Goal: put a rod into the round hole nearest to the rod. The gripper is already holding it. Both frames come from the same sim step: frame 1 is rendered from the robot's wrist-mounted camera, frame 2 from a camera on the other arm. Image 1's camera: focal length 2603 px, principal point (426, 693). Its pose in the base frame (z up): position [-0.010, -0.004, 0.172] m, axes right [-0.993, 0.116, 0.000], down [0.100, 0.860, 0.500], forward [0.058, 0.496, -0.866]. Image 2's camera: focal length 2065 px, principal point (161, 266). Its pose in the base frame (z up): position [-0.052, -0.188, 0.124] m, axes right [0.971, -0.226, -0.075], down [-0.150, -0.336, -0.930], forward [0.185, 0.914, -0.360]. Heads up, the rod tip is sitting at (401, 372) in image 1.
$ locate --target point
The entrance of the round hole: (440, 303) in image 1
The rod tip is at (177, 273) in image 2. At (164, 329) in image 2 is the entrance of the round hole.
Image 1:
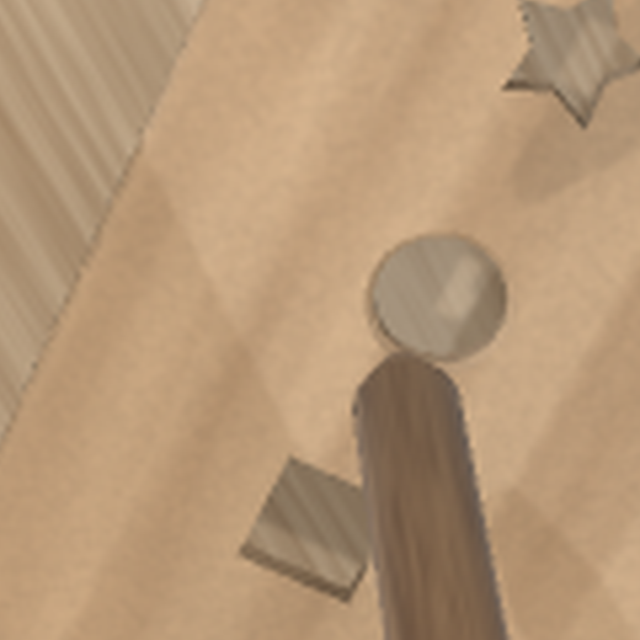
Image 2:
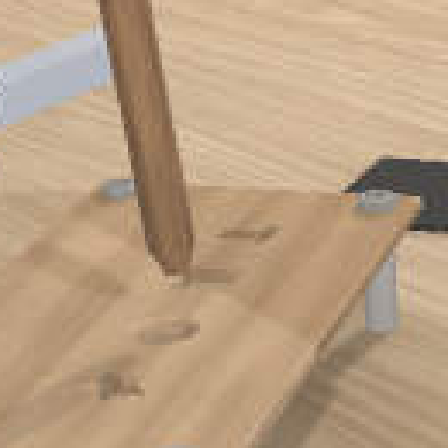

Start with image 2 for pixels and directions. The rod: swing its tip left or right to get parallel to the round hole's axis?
Left
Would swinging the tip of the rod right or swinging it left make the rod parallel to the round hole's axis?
Left
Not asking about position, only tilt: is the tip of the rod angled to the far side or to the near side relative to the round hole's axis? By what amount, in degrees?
9° to the near side
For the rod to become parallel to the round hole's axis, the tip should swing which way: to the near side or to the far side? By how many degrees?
9° to the far side
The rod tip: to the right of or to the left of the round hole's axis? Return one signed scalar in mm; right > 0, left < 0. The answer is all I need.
2.3
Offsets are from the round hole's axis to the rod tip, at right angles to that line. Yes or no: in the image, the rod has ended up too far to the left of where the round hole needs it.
No
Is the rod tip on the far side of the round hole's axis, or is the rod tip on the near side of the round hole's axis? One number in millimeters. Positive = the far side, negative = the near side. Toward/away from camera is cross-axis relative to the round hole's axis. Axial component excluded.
1.8
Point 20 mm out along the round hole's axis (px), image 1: (442, 436)
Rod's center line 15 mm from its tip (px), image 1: (425, 514)
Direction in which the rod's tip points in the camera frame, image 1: [-0.10, -0.63, 0.77]
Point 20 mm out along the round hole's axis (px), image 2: (152, 184)
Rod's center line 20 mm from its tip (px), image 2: (147, 123)
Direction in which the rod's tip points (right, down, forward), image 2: [0.19, 0.96, 0.22]
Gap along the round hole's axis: 7.0 mm
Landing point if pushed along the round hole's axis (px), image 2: (181, 323)
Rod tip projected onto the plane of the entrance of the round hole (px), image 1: (401, 328)
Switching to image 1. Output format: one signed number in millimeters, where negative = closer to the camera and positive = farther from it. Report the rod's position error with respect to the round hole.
1.6
